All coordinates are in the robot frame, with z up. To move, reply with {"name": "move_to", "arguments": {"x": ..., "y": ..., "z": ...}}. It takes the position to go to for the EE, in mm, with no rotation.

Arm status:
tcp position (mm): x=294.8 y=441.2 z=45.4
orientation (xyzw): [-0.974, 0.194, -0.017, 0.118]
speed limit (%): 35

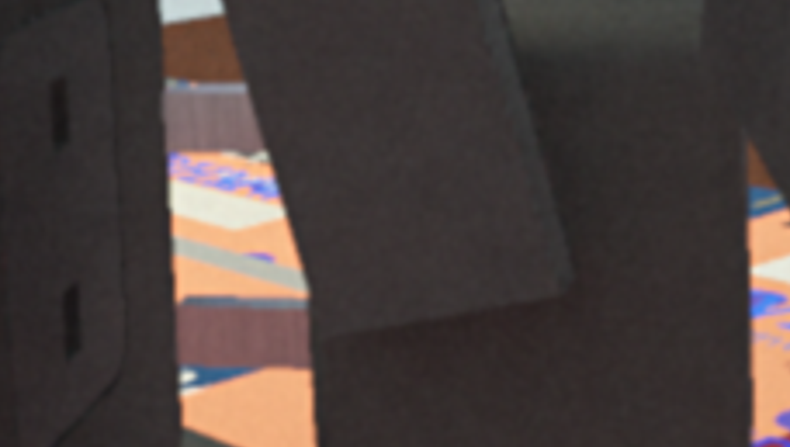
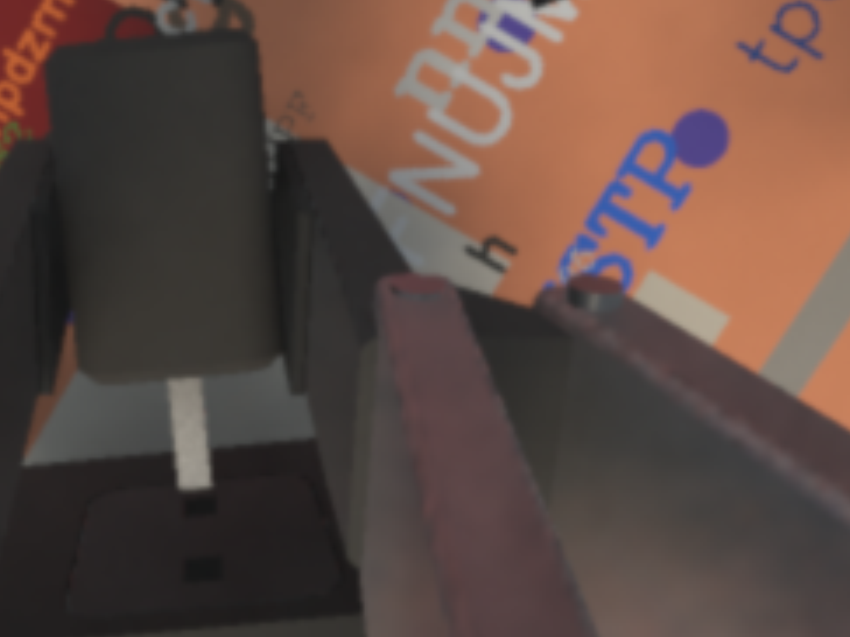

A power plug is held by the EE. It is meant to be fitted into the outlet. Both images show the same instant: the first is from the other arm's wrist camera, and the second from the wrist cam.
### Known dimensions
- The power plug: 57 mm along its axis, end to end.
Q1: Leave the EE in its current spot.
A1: {"name": "move_to", "arguments": {"x": 294.8, "y": 441.2, "z": 45.4}}
